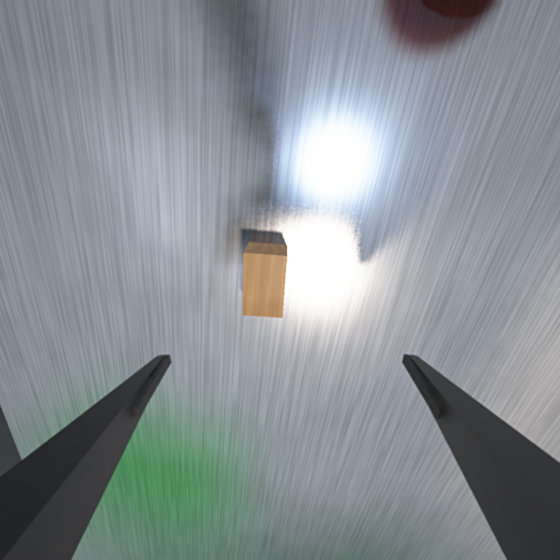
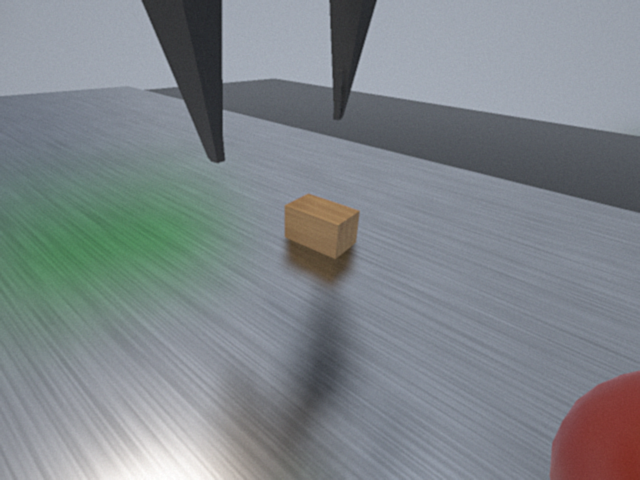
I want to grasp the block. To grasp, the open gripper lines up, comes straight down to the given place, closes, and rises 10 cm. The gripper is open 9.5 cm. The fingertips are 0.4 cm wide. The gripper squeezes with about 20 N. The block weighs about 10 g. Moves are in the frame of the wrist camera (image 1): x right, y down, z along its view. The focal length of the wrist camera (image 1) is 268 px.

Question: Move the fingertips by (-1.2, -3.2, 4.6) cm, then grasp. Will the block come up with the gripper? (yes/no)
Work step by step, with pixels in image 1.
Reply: Open fingertips: (182, 279) and (345, 278)
Their height above the table: 0.6 cm
Way in: clear.
The fingers overlap it by 1.5 cm from their tips.
Width at the pads: 2.2 cm
Once gripped, the pads press on it about 5° from head-on.
Weight: about 10 g
Center of mass: (265, 279), 0.2 cm horizontally from the middle of where it's gripped
The pads can hold that.
Answer: yes

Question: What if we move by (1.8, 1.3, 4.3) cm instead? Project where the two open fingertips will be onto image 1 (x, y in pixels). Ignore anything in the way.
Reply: (233, 359) and (399, 359)

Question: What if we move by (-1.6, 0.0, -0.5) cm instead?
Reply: (124, 361) and (366, 361)

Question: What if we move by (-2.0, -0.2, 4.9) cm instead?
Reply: (170, 331) and (330, 331)

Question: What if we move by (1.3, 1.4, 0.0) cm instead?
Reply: (202, 391) and (434, 391)

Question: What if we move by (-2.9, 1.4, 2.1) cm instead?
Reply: (128, 373) and (322, 373)

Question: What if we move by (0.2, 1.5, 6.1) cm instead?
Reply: (212, 353) and (361, 353)

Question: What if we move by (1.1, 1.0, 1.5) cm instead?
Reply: (207, 369) and (410, 369)
